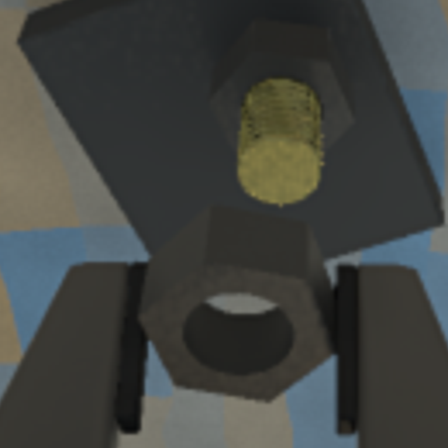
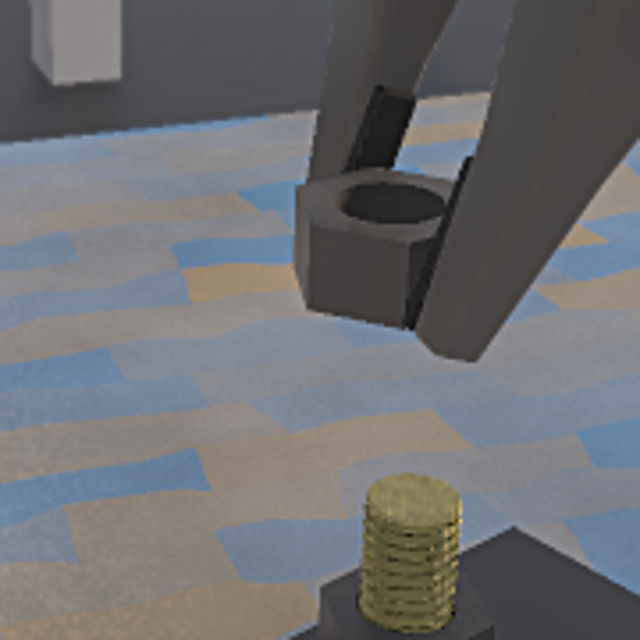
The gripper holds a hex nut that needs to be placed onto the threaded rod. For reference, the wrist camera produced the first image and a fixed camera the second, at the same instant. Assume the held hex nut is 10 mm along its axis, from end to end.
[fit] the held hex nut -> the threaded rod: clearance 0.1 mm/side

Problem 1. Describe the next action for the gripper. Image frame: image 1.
Shift the hex nut 4 mm right and 7 mm to the far side. Then guide it straight on.
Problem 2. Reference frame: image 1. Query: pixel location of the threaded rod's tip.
(278, 172)
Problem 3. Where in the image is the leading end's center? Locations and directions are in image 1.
(243, 275)
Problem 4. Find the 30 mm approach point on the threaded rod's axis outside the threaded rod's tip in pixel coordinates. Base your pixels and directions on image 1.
(271, 318)
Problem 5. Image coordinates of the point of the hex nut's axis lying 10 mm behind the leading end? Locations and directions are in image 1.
(238, 334)
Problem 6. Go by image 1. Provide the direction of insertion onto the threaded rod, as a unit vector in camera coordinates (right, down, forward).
[0.01, -0.64, 0.77]
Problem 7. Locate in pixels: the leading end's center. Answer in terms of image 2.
(385, 287)
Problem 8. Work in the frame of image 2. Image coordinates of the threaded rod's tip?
(413, 496)
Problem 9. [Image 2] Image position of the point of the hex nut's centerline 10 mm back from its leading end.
(390, 204)
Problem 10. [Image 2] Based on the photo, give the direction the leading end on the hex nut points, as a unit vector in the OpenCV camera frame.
[0.00, 0.91, 0.42]
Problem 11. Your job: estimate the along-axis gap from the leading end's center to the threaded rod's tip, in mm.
30 mm
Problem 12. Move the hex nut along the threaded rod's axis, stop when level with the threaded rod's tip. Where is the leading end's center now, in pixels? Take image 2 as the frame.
(371, 518)
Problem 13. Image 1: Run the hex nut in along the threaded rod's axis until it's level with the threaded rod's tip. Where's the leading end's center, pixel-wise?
(255, 131)
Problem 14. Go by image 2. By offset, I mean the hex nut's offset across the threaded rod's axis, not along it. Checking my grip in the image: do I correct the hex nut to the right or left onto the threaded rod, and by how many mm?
Right, 5 mm
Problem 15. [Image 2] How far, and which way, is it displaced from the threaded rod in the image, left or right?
5 mm left
